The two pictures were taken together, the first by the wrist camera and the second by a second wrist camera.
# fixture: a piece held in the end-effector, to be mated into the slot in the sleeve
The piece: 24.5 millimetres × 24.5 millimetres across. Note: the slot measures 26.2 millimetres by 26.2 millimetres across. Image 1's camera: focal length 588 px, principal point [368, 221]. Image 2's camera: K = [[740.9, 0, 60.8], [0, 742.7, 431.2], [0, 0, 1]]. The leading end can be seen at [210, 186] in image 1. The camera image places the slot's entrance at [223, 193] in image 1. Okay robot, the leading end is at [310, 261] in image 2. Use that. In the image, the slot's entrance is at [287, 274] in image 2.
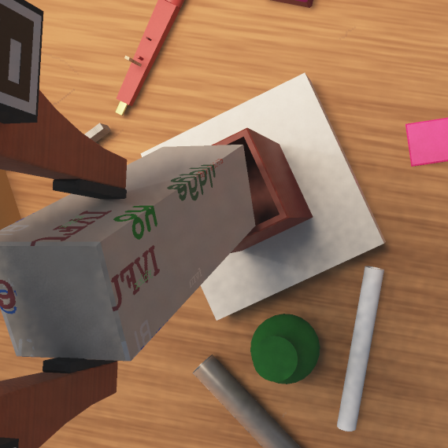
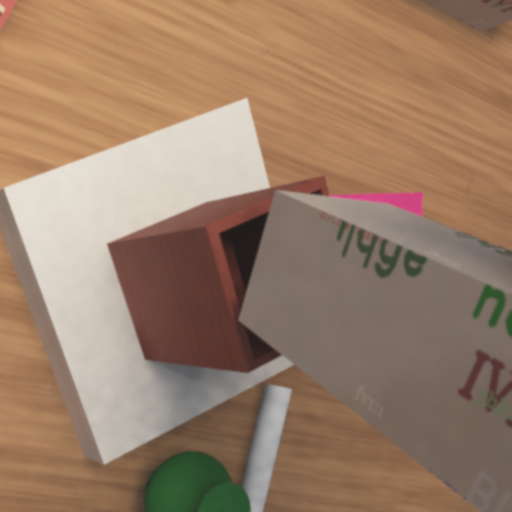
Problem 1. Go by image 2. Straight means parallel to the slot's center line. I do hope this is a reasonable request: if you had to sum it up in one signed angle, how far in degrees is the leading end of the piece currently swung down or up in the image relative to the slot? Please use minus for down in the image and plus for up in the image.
+20°
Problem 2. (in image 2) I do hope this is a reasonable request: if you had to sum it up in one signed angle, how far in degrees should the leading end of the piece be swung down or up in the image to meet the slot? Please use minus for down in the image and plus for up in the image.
-20°
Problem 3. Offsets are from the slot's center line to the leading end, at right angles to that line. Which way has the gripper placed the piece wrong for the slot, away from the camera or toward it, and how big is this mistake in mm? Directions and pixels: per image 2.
Toward the camera, 1.0 mm.
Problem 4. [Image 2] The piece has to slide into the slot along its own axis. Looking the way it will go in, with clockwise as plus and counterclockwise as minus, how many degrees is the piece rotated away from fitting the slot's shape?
+24°
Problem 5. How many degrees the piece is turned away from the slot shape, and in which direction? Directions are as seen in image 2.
24° clockwise
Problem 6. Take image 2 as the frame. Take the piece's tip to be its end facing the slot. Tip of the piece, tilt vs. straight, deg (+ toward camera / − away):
-8°
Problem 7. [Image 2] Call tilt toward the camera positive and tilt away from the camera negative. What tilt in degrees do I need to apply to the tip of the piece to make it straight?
+8°
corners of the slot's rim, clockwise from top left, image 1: [168, 173], [243, 136], [279, 214], [203, 250]
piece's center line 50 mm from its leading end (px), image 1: [114, 258]
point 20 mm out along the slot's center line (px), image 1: [199, 190]
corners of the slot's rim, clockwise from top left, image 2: [218, 233], [321, 188], [349, 311], [254, 360]
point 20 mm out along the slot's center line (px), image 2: [364, 269]
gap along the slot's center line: 7.7 mm
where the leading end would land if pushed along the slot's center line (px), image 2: [283, 263]
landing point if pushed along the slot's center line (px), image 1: [219, 187]
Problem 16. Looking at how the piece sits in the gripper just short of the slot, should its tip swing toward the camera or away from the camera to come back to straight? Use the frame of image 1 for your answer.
Its tip should swing 3° away from the camera.
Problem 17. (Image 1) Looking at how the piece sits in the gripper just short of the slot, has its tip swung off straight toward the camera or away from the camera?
Its tip has swung 3° toward the camera.
